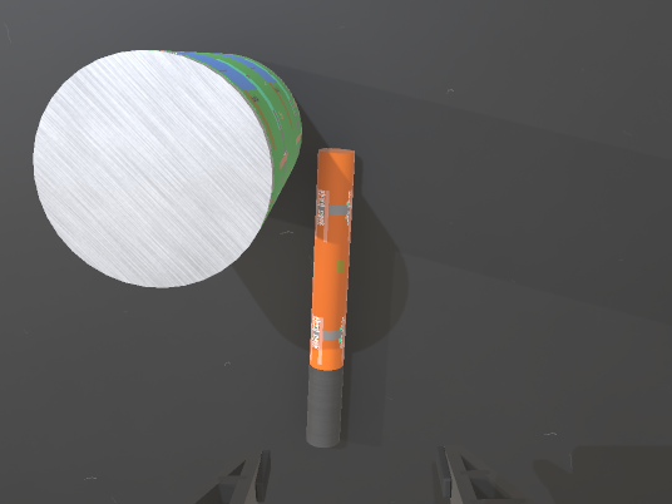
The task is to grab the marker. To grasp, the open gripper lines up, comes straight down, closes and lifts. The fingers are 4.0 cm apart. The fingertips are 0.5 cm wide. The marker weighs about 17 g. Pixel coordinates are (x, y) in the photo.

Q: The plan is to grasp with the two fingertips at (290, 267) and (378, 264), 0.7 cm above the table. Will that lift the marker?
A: Yes.
